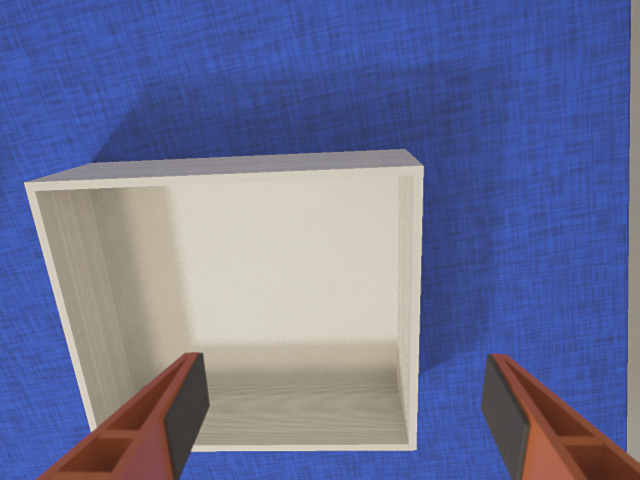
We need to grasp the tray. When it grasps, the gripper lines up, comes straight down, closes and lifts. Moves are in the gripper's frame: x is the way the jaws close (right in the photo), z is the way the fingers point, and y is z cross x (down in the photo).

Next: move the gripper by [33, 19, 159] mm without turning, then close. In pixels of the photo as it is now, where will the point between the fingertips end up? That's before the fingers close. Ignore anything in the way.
[400, 233]

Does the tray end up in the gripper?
Yes.

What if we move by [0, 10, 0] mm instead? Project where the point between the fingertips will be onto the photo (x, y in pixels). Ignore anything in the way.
[343, 418]

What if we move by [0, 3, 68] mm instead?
[342, 268]

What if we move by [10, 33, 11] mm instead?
[382, 463]

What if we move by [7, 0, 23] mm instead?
[369, 325]
